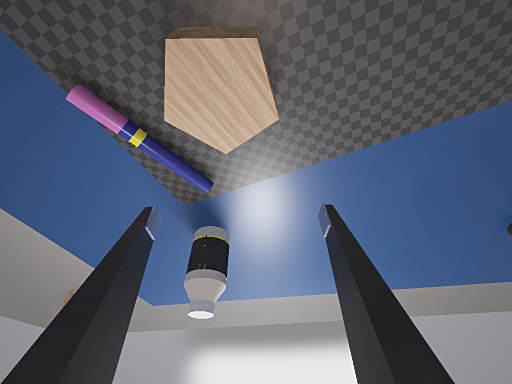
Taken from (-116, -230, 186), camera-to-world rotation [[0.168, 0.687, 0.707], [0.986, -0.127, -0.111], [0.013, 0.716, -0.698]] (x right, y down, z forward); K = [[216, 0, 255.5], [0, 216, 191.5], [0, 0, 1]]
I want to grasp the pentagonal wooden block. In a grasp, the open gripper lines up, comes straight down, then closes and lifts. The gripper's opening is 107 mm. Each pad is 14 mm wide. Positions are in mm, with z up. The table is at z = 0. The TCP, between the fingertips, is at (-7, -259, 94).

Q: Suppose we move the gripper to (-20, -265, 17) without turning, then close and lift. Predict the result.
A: It slips out as the fingers close.

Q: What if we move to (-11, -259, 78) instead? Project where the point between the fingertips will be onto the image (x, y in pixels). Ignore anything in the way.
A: (239, 188)

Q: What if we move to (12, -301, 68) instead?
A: (196, 206)

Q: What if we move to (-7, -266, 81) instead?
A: (230, 196)
